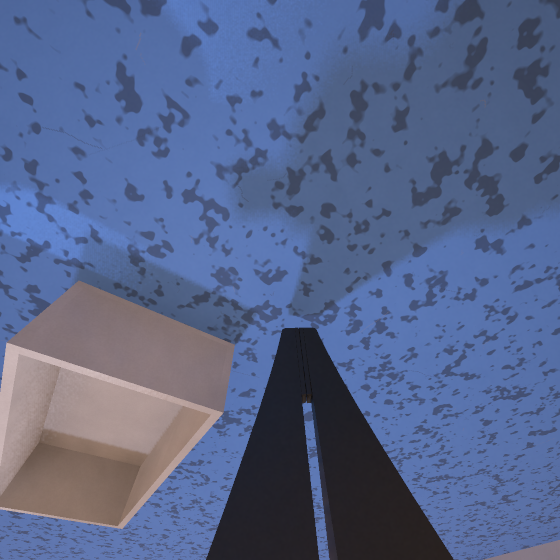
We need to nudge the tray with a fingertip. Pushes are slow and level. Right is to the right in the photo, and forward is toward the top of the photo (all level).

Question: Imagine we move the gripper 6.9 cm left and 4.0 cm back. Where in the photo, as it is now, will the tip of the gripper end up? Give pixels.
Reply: (175, 385)

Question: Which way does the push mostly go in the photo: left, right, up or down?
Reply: left

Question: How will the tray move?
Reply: It slides along with almost no turn.
